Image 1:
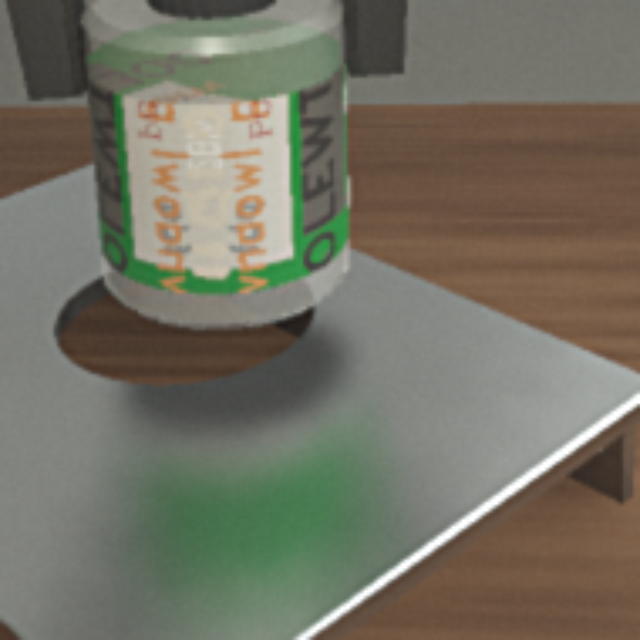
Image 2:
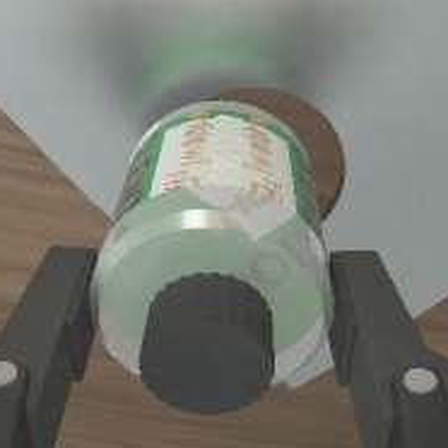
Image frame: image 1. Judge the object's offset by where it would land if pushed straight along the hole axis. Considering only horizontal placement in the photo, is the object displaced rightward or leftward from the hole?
It's displaced rightward.
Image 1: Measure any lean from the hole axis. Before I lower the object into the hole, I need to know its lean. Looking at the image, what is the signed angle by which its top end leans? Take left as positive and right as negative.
-2°
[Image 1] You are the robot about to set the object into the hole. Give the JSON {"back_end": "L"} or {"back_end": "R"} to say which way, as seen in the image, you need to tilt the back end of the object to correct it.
{"back_end": "L"}
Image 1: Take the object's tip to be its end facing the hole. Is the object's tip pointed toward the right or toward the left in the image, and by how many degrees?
Toward the left, 2°
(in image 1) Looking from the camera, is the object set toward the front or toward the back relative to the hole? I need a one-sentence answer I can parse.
It is set toward the front.
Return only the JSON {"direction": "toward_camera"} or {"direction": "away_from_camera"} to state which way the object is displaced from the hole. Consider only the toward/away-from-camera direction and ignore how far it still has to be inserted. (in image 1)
{"direction": "toward_camera"}
